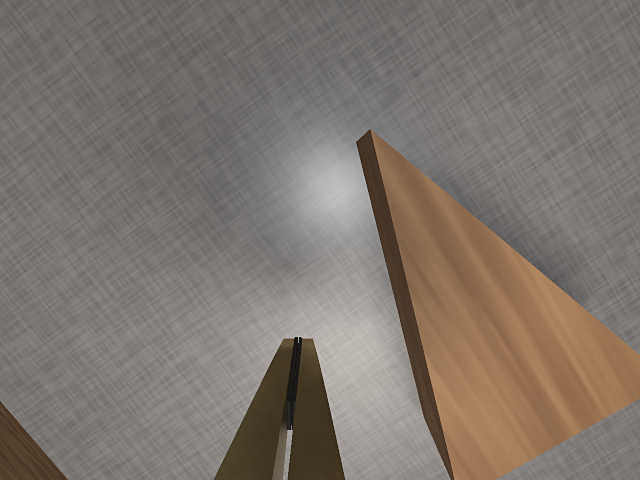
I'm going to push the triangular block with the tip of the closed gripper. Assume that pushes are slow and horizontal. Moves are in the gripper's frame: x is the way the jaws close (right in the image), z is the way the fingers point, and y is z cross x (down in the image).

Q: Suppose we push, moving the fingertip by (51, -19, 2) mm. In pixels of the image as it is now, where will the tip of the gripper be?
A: (459, 291)

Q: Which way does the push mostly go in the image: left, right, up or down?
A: right

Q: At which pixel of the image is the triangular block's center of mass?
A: (475, 319)

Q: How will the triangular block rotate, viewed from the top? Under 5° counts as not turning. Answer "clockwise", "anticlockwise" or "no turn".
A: clockwise
